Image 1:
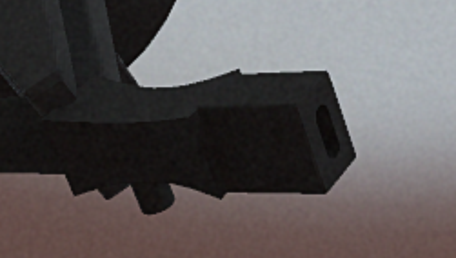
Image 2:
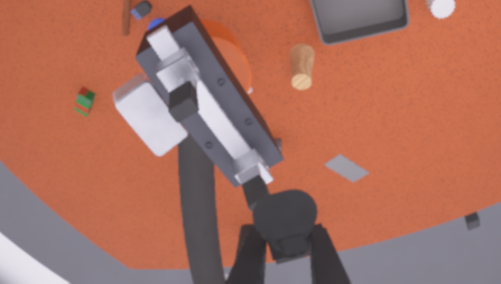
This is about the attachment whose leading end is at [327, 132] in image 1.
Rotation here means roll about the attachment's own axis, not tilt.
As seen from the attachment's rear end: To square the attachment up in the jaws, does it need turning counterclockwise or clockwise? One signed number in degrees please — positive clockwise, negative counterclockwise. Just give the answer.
16
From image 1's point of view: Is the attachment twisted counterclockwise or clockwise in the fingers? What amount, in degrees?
clockwise, 16°
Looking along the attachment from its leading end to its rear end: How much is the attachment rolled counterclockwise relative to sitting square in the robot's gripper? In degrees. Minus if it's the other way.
-16
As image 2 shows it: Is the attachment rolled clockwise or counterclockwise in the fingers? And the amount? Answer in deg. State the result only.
counterclockwise, 16°
